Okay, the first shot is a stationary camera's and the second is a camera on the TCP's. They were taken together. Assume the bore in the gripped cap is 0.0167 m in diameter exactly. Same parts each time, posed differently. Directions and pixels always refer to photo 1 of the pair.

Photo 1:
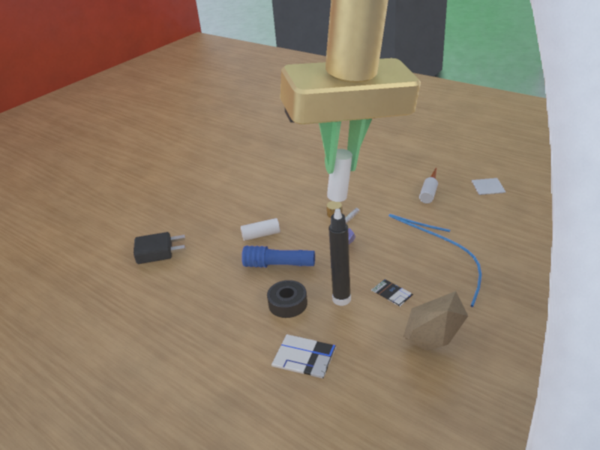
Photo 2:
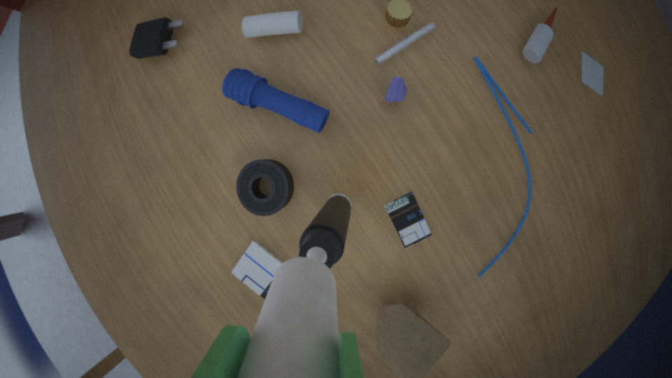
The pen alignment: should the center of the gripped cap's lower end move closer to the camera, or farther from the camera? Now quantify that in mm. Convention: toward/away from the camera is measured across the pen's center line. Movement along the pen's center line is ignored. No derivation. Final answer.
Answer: 0.0 mm

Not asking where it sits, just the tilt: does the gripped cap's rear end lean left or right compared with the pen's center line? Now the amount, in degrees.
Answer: 8° right

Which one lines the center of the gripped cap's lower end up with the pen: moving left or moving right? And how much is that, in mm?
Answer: 0.0 mm

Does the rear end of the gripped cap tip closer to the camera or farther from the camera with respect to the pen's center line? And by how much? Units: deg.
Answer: 3° closer
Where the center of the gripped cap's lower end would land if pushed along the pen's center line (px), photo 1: (337, 210)
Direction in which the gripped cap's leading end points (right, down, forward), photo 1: [-0.06, 0.78, 0.62]
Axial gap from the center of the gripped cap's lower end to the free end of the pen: 16.5 mm

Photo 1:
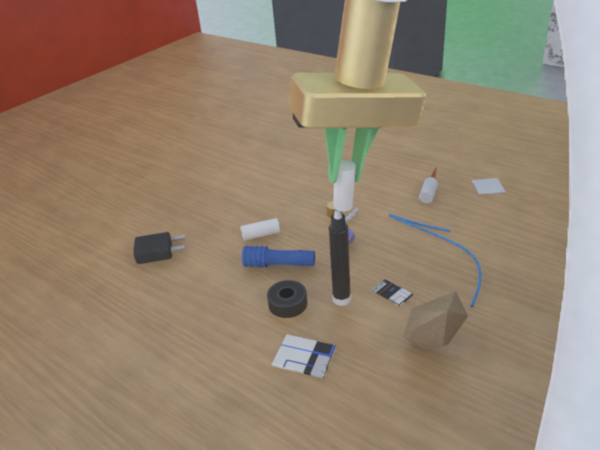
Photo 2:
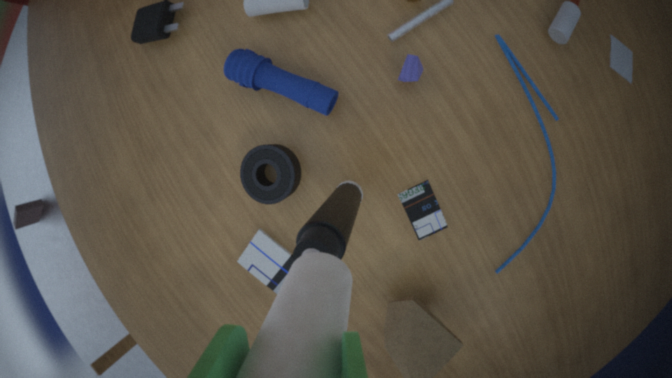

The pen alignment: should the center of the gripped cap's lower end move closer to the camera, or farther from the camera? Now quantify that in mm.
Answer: 1.3 mm closer

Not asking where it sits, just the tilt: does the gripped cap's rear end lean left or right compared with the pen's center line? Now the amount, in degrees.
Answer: 4° right

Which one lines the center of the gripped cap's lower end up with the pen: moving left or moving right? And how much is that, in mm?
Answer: 5.5 mm left

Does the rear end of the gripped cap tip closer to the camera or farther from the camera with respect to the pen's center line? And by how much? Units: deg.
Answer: 4° closer
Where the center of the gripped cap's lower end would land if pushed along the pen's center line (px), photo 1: (343, 209)
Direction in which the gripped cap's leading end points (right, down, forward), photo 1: [0.01, 0.77, 0.64]
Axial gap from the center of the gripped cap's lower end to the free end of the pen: 4.2 mm

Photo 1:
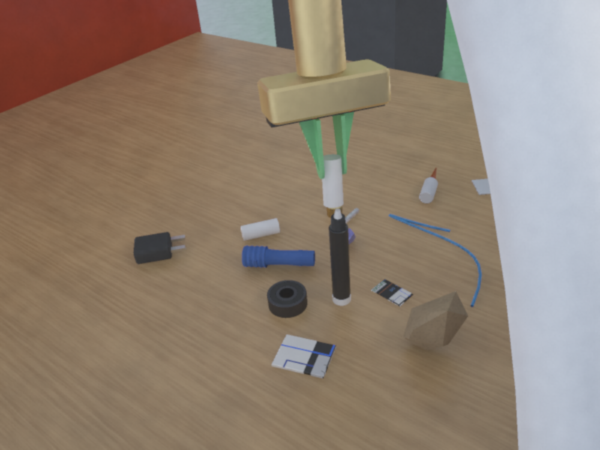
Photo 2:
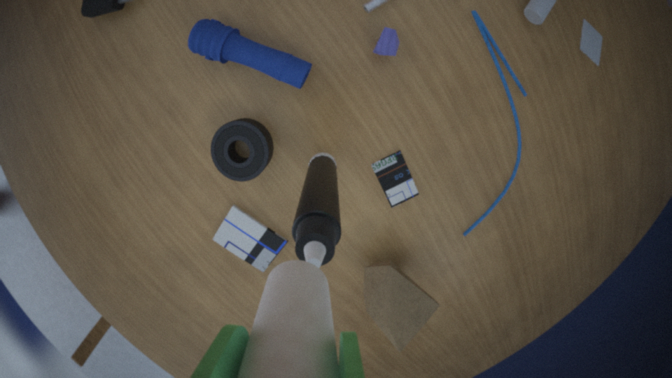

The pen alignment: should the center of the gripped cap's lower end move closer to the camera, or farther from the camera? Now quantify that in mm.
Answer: 3.5 mm farther

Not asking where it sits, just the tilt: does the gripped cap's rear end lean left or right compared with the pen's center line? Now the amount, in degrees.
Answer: 0°

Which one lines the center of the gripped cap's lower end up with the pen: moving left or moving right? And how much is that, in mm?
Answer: 3.7 mm right

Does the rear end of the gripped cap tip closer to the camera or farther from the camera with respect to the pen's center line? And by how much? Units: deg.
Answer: 12° farther
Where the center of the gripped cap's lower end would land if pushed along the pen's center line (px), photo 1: (333, 212)
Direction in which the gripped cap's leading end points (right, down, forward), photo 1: [0.07, 0.91, 0.40]
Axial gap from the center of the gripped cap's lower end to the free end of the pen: 9.7 mm

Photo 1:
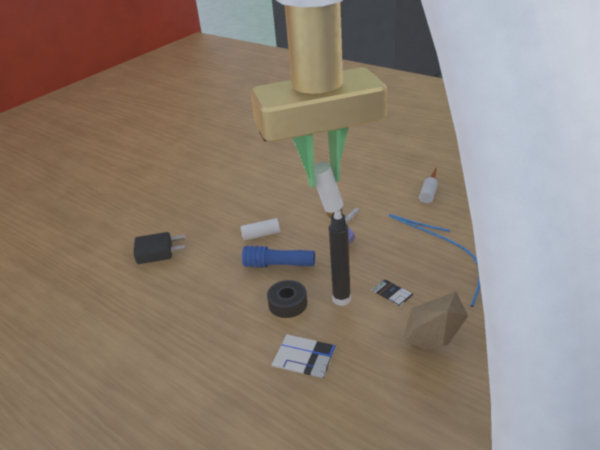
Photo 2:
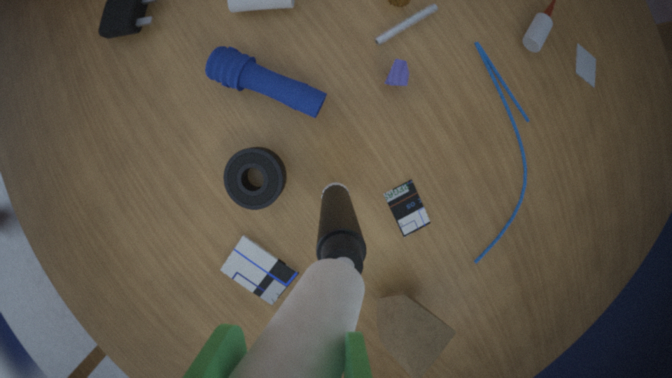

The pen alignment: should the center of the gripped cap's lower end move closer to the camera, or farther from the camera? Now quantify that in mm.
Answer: 0.7 mm farther

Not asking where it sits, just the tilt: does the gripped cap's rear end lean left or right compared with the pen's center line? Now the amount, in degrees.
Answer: 13° left

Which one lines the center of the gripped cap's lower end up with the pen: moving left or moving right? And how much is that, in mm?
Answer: 3.5 mm right

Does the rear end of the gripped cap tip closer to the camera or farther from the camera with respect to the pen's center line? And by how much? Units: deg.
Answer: 4° closer
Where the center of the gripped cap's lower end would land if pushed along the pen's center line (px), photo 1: (334, 210)
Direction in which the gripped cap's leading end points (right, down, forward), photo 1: [0.31, 0.73, 0.61]
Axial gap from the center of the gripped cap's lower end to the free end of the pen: 5.2 mm

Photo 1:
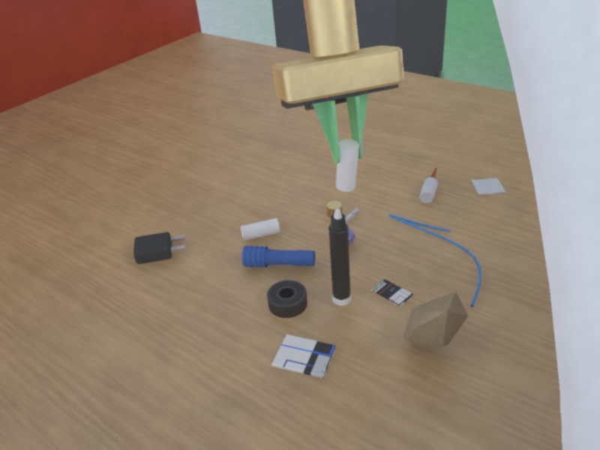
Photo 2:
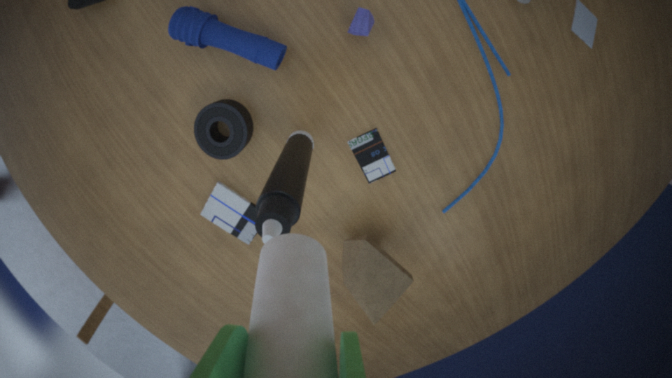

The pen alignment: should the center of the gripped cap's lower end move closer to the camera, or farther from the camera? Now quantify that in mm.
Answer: 12.4 mm closer

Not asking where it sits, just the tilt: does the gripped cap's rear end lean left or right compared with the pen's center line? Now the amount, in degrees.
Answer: 6° right

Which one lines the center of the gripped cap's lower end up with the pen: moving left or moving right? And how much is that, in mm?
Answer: 8.7 mm left

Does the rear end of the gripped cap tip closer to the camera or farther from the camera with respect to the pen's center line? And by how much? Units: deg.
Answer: 3° closer
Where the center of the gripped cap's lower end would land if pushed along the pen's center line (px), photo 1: (346, 202)
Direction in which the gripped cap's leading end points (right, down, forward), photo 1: [-0.02, 0.78, 0.63]
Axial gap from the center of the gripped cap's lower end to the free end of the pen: 19.6 mm
